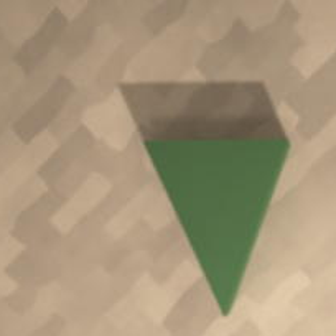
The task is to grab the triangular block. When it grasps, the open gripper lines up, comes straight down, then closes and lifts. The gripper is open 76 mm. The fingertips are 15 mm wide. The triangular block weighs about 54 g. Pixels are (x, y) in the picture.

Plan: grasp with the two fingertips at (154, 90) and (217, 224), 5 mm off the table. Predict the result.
A finger hits the triangular block on the way in.
